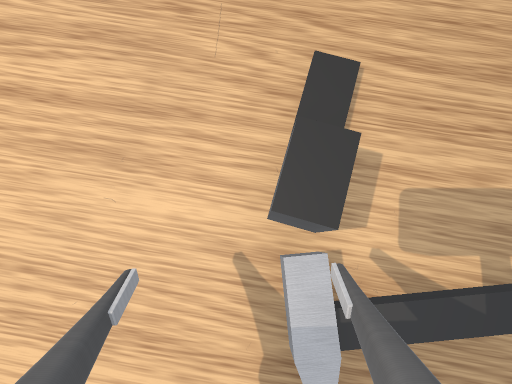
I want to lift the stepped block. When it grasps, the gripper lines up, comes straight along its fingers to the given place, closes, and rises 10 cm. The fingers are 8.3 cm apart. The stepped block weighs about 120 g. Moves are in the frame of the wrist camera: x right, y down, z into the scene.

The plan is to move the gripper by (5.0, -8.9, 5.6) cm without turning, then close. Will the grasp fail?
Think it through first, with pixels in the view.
Open fingertips: (254, 105) and (387, 101)
Their height above the table: 3.2 cm
Way in: clear.
The fingers overlap it by 3.4 cm from their tips.
They meet a corner or a slope.
That's too steep for friction to hold.
Answer: Yes

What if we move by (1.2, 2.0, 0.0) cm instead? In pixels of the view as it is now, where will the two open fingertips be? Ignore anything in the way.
(165, 320) and (357, 314)

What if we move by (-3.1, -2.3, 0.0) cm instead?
(67, 220) and (259, 215)

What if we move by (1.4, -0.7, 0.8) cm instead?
(176, 254) and (356, 249)

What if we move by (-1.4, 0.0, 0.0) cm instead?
(106, 273) and (299, 268)

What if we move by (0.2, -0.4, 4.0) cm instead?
(171, 246) and (316, 242)
